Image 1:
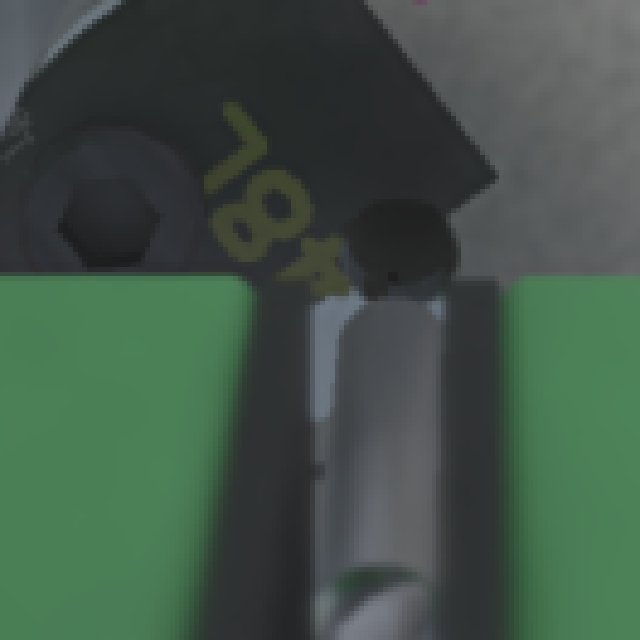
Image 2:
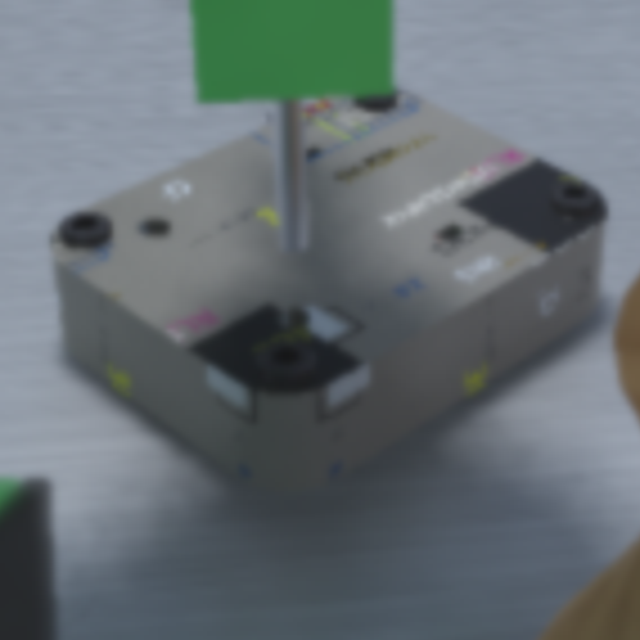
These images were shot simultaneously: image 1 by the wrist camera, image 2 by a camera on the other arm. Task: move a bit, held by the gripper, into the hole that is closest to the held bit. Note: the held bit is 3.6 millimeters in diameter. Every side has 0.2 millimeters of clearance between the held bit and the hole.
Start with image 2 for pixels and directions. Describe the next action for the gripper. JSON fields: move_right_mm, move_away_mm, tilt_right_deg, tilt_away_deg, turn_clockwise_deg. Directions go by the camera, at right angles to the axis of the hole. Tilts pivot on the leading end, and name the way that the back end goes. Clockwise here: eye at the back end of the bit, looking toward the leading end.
{"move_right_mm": -0.1, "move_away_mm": 0.0, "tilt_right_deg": 0, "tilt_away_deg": 0, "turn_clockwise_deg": 0}
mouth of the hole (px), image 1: (399, 254)
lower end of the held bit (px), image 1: (394, 349)
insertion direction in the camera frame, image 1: [0.00, -0.13, 0.99]
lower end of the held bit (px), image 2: (293, 245)
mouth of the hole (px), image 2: (295, 317)
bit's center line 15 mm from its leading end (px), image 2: (289, 132)
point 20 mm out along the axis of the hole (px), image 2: (289, 172)
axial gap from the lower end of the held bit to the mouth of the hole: 10 mm
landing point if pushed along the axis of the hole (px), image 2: (295, 317)
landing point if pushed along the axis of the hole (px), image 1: (399, 256)
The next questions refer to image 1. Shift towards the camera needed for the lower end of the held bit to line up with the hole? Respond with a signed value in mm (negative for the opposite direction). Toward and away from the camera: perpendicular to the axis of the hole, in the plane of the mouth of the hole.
0
